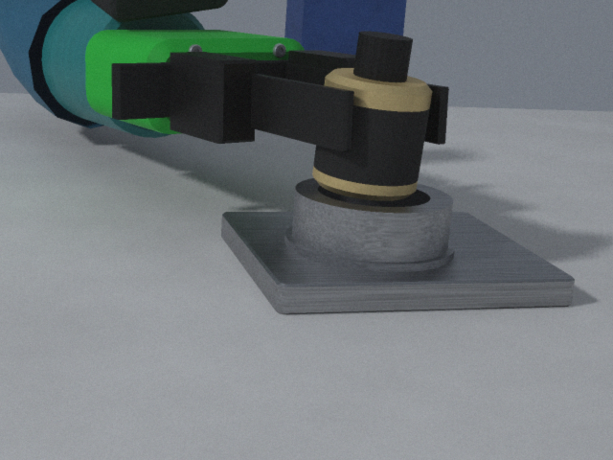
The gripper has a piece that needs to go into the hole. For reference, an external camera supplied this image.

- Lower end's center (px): (363, 187)
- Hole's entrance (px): (374, 193)
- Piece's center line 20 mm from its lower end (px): (373, 122)
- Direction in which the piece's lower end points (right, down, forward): [-0.13, 0.95, 0.29]
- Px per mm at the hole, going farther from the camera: 0.7
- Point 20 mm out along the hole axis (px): (380, 126)
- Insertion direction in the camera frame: [-0.07, 0.96, 0.26]
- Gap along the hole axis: 1.0 mm
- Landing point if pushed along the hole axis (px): (363, 190)
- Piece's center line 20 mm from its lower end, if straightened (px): (369, 121)
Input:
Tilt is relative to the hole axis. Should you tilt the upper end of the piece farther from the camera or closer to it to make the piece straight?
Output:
farther
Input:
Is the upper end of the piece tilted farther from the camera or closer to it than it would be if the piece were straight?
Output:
closer
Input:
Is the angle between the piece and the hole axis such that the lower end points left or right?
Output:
Left
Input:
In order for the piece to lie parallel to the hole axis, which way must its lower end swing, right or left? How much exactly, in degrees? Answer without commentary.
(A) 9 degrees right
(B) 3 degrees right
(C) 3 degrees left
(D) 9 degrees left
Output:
B
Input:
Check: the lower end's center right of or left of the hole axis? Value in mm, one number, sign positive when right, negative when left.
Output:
-3.3
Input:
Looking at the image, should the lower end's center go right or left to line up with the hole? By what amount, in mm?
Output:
3.3 mm right
